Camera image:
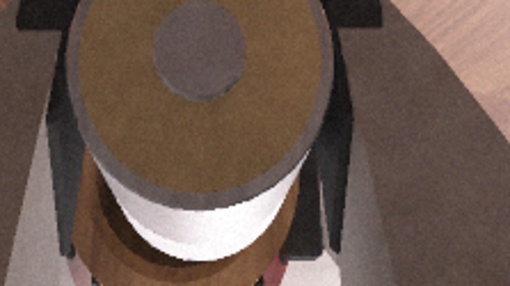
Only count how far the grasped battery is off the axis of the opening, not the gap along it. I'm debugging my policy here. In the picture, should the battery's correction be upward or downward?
Upward
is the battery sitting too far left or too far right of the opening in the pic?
too far right
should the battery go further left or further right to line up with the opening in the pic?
further left
